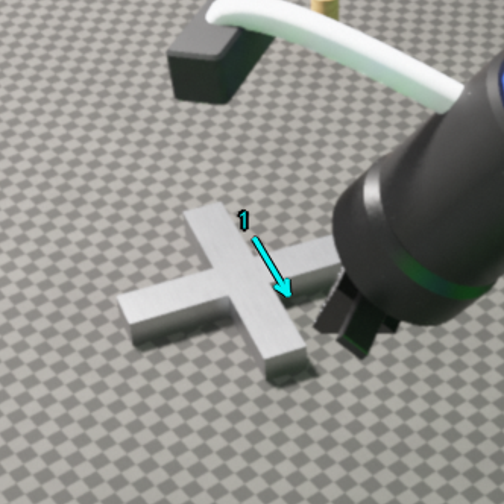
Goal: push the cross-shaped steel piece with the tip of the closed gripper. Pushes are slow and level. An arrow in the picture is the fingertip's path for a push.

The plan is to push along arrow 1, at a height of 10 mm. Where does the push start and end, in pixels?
From (254, 239) to (287, 294)

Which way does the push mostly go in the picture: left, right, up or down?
down

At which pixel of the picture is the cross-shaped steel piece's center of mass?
(242, 286)

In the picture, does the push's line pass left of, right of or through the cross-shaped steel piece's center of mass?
Right of it

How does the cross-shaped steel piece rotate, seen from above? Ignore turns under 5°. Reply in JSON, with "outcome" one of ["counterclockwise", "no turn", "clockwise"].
{"outcome": "clockwise"}
